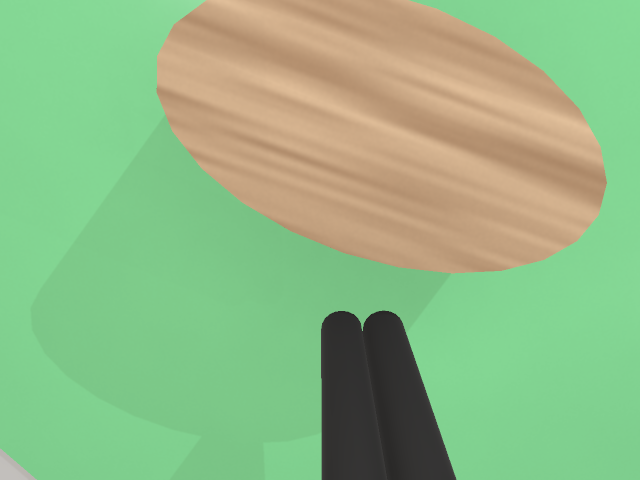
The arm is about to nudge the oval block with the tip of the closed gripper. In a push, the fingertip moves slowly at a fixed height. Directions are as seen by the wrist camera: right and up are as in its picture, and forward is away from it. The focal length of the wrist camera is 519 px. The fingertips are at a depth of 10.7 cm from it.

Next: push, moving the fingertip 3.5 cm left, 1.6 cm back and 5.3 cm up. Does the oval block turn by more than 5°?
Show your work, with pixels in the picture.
The push goes from [361, 361] to [166, 81].
In the picture, it goes mostly up.
The center of mass is at [376, 130]. Projected to the push's height, it's at [381, 134].
The push's line passes left of the center of mass.
Pushing up, left of the center of mass, turns it clockwise.
Answer: Yes

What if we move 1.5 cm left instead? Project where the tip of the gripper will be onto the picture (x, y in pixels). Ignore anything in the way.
[289, 361]

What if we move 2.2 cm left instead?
[256, 361]

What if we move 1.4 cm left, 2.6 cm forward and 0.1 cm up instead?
[300, 332]

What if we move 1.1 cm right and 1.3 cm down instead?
[416, 427]

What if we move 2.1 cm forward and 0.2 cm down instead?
[354, 351]

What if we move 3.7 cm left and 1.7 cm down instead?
[180, 446]
